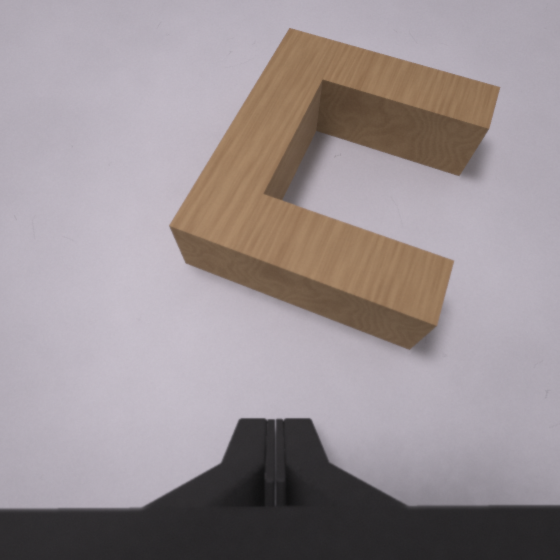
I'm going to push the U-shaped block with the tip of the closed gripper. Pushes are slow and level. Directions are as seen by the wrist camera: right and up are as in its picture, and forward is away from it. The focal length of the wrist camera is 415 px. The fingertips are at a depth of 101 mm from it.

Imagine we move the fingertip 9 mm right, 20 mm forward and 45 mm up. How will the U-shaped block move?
It slides along with almost no turn.

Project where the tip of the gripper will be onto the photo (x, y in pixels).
[308, 260]

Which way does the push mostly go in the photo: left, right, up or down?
up

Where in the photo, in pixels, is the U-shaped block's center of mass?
[324, 168]

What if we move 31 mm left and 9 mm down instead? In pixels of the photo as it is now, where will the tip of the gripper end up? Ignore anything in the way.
[146, 476]

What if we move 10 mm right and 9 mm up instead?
[314, 403]
